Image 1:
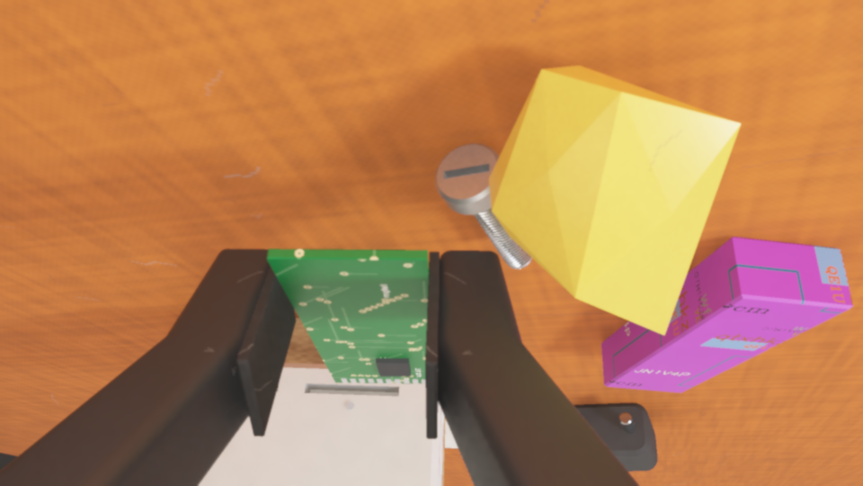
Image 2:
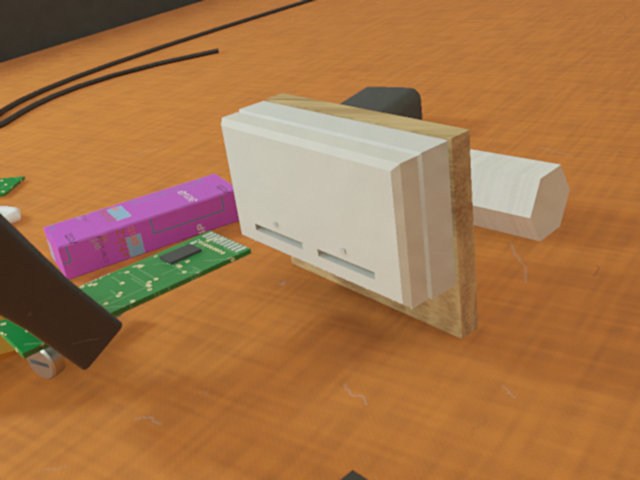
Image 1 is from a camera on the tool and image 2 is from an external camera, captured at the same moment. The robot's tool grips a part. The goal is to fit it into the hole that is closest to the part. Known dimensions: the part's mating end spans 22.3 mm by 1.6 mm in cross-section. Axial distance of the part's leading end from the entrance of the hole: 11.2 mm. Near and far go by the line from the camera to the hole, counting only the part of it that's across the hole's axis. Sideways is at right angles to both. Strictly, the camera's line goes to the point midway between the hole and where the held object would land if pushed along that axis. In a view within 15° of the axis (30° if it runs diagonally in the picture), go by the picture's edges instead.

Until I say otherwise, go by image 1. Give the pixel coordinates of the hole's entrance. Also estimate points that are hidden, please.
[351, 389]
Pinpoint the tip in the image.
[384, 380]
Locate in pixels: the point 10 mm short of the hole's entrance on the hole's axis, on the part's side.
[345, 379]
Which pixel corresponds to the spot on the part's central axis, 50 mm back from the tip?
[361, 301]
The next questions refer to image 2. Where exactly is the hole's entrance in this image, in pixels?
[278, 236]
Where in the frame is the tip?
[230, 241]
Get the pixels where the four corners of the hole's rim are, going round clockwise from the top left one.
[254, 223], [302, 242], [303, 250], [256, 230]
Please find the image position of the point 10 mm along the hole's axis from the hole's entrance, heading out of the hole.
[251, 248]
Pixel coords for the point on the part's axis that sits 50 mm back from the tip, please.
[74, 310]
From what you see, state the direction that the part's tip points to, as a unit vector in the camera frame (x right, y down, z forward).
[0.76, -0.37, 0.54]
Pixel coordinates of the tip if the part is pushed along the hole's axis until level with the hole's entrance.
[260, 227]
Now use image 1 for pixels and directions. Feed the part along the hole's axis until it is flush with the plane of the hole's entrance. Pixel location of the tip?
[388, 392]
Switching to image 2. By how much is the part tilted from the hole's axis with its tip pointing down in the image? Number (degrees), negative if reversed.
0.7
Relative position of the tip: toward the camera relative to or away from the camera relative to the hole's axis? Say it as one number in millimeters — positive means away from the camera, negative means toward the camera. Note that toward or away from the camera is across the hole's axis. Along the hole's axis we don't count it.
7.8
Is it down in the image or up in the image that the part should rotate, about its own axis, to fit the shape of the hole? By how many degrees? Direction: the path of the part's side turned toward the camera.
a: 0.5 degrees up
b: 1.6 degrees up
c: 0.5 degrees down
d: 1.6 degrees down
d
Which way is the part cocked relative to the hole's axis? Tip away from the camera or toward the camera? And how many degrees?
Toward, 0.8 degrees
